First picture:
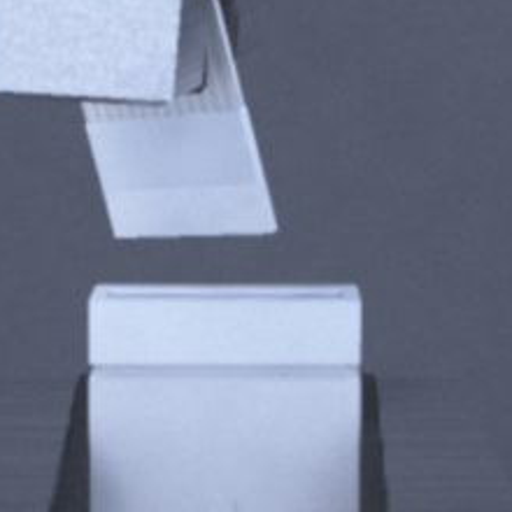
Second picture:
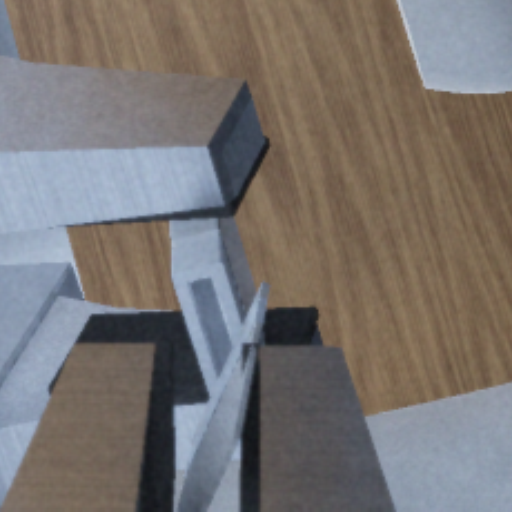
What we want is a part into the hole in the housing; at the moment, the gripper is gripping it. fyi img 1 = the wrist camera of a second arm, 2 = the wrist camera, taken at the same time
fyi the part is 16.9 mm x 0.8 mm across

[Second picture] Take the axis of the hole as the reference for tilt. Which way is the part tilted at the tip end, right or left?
Right
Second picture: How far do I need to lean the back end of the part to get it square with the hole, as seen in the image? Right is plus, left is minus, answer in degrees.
7°
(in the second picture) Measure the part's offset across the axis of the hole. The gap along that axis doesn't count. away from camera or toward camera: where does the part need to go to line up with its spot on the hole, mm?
away from camera, 2.8 mm
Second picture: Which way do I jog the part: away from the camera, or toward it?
away
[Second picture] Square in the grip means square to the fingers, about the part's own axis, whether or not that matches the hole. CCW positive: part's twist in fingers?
-23°
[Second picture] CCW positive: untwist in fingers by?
+23°
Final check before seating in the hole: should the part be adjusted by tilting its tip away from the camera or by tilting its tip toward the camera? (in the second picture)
It should be adjusted by tilting its tip 13° toward the camera.
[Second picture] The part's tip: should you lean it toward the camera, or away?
toward
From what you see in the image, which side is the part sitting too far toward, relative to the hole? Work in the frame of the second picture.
The right
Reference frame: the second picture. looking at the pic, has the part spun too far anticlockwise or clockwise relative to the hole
clockwise
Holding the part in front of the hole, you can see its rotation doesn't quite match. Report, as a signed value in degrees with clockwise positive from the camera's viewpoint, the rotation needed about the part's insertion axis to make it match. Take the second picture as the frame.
-38 degrees
